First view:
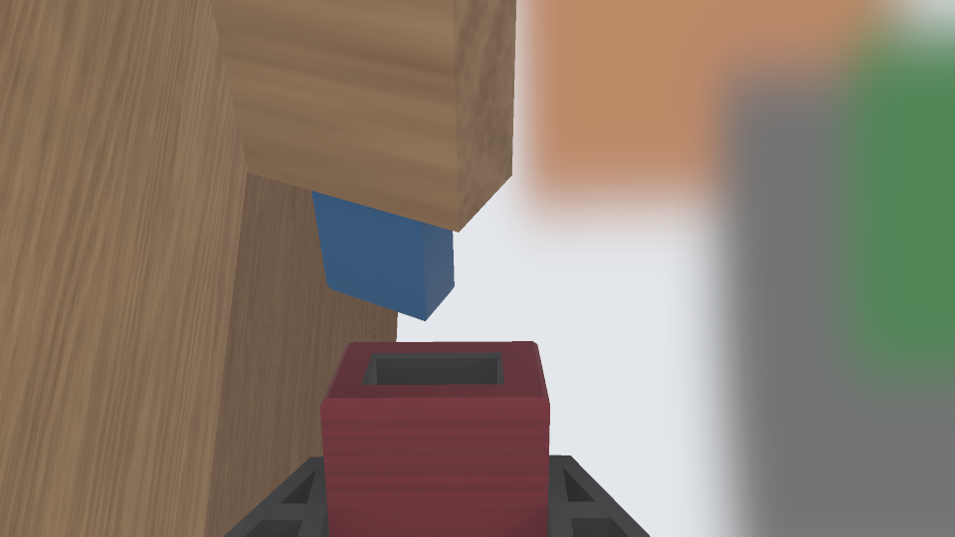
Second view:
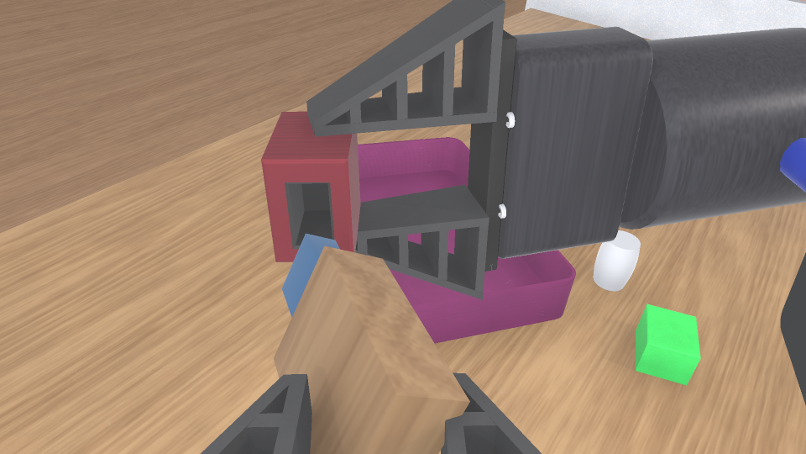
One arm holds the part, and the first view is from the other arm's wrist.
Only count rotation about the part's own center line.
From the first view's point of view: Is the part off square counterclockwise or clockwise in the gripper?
Clockwise
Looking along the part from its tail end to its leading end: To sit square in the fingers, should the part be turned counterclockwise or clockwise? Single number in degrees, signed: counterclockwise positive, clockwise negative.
27
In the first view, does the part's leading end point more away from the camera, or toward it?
Away
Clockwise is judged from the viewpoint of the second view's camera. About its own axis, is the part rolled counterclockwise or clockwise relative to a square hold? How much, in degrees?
27° clockwise
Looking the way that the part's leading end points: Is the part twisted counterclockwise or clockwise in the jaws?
Clockwise
